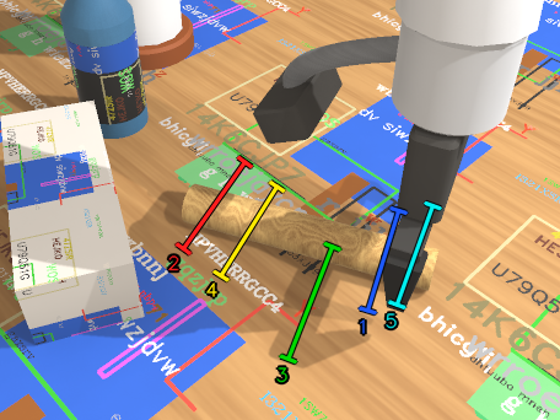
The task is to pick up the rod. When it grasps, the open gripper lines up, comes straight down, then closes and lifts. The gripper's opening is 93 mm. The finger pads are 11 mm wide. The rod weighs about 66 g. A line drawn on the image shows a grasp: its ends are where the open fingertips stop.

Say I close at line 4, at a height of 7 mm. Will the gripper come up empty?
No.
